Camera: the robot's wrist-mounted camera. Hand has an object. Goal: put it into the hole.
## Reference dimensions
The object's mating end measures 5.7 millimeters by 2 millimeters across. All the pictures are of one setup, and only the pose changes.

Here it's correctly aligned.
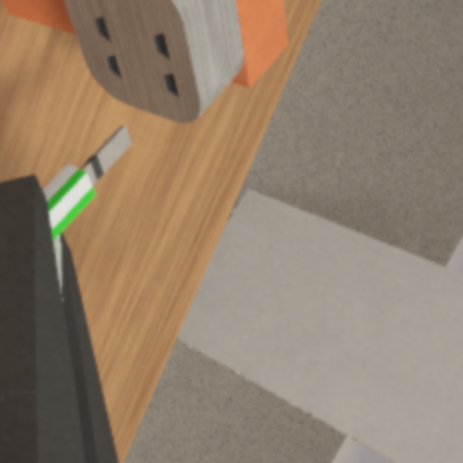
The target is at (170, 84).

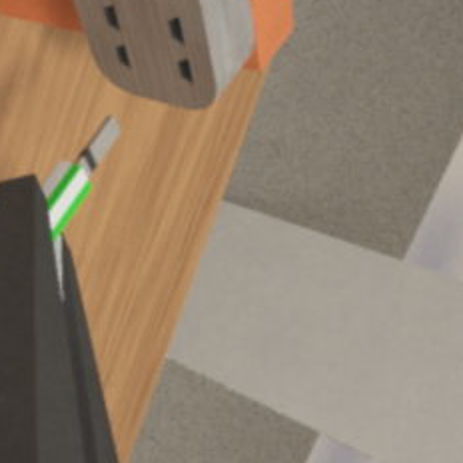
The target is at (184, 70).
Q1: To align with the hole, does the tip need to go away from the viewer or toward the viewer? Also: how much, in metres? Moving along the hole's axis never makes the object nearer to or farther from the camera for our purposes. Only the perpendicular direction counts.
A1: Toward, 0.0045 m
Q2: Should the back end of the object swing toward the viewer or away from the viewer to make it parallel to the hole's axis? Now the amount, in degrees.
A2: Toward, 2 degrees
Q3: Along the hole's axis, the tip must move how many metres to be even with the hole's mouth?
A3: 0.0186 m

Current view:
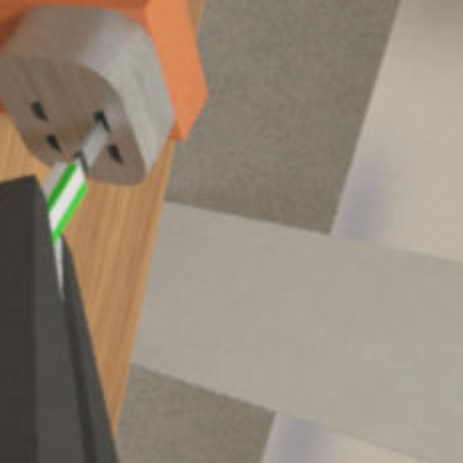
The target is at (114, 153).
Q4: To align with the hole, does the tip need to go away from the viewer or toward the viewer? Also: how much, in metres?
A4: Away, 0.0070 m
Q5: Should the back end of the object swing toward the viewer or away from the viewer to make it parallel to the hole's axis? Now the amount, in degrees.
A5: Away, 6 degrees
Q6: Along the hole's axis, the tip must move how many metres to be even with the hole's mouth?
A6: 0.0004 m

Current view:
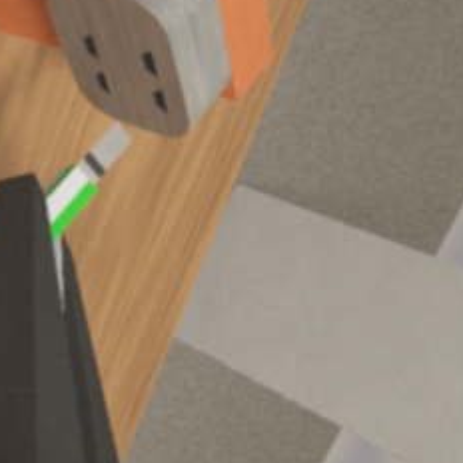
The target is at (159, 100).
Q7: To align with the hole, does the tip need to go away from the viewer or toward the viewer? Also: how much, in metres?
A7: Away, 0.0029 m
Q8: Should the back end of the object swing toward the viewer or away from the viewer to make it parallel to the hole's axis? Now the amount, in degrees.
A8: 0 degrees
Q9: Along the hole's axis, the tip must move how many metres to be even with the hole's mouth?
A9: 0.0132 m

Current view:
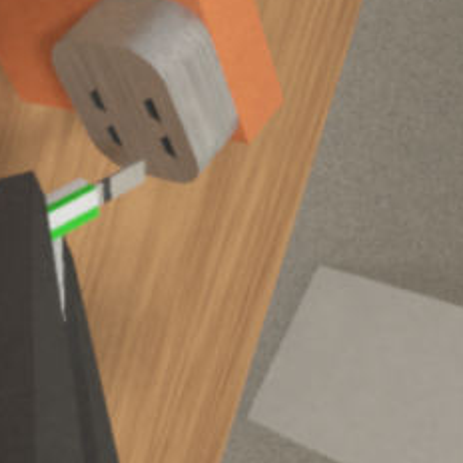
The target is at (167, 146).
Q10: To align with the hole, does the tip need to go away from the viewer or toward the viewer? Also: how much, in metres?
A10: Away, 0.0043 m
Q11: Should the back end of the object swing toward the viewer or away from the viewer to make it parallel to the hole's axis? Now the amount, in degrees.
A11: Away, 7 degrees
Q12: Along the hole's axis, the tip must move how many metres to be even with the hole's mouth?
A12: 0.0109 m

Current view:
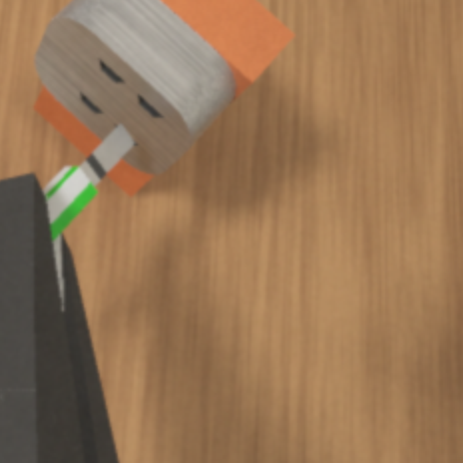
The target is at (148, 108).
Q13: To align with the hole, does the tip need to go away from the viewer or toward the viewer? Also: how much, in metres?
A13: Toward, 0.0044 m
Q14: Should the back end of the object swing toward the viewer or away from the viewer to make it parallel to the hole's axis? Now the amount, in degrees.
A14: 0 degrees
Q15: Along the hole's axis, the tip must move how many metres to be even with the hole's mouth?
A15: 0.0057 m
